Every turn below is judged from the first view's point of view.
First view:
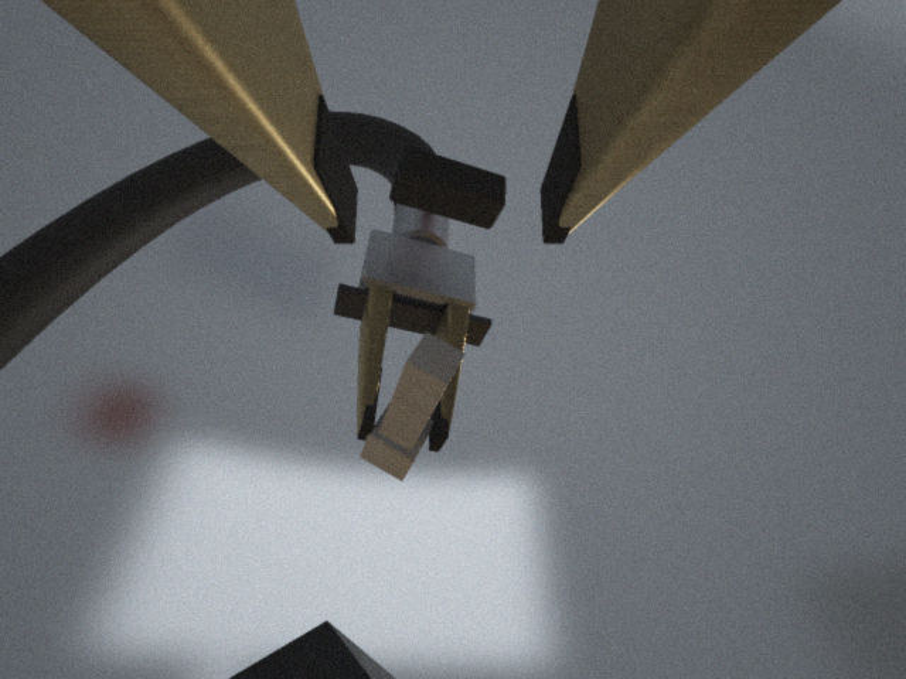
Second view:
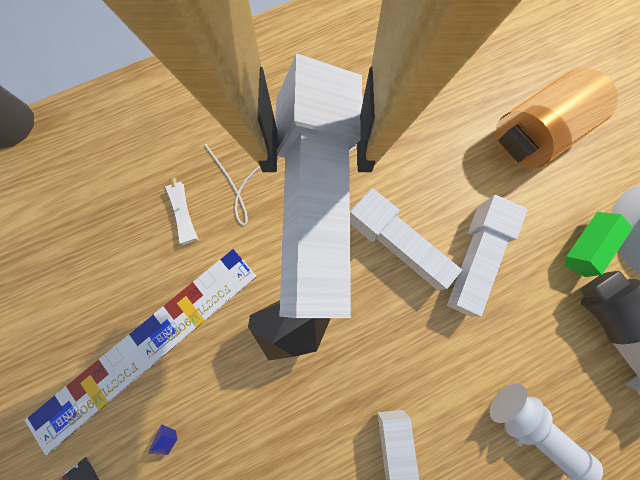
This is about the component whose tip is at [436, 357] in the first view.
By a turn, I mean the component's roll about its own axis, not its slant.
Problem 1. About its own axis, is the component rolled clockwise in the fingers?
yes

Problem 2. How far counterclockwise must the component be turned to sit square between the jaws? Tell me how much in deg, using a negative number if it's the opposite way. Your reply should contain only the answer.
23
